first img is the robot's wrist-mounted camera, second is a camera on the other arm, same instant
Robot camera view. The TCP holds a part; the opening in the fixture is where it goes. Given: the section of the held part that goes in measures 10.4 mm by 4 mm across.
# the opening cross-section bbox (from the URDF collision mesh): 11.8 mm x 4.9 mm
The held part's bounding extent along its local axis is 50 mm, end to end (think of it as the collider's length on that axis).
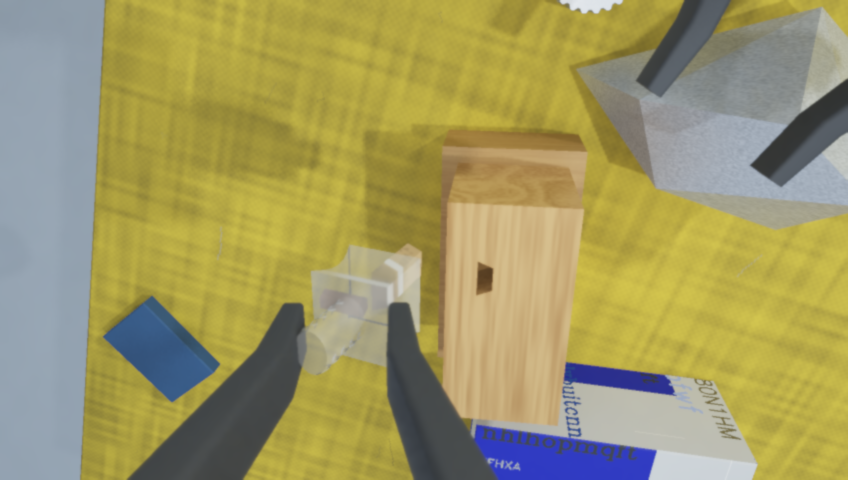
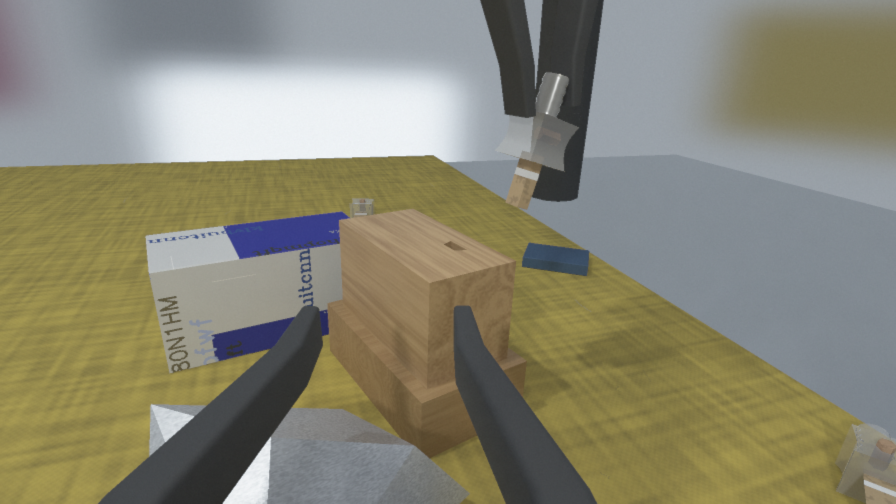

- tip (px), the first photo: (414, 261)
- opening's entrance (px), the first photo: (484, 279)
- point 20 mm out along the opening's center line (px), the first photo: (482, 311)
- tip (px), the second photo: (514, 205)
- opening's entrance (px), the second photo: (454, 246)
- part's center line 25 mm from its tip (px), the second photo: (535, 143)
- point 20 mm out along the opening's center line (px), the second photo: (456, 198)
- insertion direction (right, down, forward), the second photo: [-0.04, 0.93, 0.37]
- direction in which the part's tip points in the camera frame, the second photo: [-0.28, 0.94, 0.21]
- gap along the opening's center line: 17.9 mm
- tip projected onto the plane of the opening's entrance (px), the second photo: (510, 248)
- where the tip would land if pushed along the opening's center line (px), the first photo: (423, 236)
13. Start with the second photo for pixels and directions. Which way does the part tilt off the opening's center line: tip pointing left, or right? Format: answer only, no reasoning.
left
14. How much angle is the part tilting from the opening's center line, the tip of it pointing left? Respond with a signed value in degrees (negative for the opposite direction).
+14
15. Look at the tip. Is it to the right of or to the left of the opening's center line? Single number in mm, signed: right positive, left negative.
+23.0
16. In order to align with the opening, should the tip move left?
yes
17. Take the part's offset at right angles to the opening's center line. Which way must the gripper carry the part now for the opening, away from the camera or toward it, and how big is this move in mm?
Toward the camera, 2.2 mm.
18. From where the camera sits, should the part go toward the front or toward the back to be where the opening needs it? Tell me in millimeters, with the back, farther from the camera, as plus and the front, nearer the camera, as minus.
-2.2 mm
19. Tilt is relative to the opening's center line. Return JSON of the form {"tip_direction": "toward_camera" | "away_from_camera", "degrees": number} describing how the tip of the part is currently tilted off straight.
{"tip_direction": "toward_camera", "degrees": 10}
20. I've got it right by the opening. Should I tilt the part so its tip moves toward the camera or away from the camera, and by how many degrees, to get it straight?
Tip away from the camera, 10°
